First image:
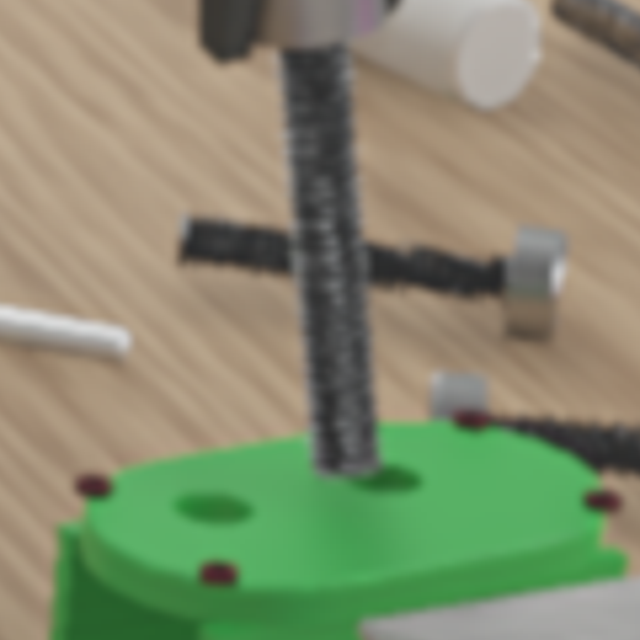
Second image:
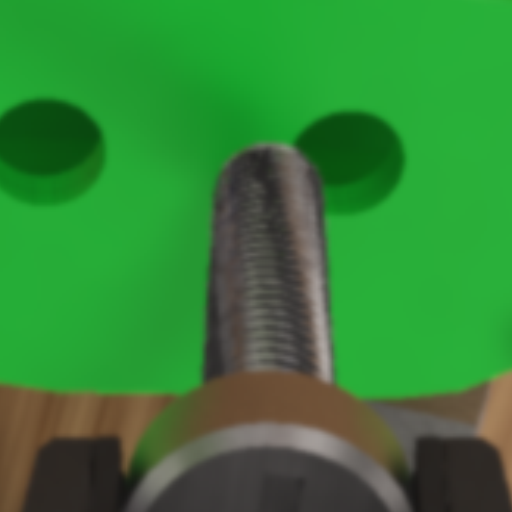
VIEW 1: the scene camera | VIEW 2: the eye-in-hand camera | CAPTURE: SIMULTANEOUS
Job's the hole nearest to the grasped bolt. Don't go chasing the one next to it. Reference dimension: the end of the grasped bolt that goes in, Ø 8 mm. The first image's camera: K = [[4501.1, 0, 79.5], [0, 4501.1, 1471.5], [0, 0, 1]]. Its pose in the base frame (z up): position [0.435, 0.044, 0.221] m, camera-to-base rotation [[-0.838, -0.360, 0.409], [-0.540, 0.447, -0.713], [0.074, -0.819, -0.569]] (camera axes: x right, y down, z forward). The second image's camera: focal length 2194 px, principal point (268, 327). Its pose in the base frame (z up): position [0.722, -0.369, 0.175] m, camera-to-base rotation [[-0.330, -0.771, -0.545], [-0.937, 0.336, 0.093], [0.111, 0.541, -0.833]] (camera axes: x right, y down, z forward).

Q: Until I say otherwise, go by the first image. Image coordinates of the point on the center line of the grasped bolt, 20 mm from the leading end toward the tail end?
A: (331, 282)

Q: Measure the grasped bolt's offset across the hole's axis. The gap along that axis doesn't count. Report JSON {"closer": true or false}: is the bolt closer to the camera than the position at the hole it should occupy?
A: {"closer": true}

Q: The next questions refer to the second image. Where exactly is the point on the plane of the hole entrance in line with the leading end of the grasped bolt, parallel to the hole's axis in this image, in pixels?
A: (264, 175)

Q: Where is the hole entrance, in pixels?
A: (346, 163)

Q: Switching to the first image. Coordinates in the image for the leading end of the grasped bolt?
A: (346, 469)

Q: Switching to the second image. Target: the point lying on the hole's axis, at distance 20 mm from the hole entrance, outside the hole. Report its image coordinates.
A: (389, 311)

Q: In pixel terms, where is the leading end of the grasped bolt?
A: (268, 191)

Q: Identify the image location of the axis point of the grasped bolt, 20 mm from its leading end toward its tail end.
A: (268, 303)

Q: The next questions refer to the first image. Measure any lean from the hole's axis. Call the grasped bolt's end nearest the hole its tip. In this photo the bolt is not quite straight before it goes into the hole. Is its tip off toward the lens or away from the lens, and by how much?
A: Toward the lens, 2°

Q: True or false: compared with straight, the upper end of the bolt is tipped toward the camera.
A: False

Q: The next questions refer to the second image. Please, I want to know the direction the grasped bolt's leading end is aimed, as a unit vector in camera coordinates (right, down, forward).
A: [0.00, -0.41, 0.91]

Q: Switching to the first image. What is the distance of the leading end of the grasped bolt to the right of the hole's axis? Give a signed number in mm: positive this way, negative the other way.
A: -4

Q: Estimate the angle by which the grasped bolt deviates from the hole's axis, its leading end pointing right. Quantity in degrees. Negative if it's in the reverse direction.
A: 11

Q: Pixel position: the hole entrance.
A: (382, 477)

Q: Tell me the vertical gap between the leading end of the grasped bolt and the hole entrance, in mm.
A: 2 mm

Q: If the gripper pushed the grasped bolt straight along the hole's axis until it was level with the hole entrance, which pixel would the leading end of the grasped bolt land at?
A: (344, 490)
